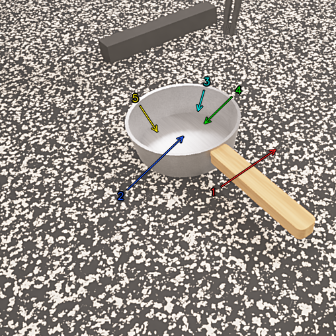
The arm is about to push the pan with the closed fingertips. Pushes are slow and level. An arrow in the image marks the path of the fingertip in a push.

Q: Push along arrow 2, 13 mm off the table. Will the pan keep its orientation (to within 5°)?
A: No.
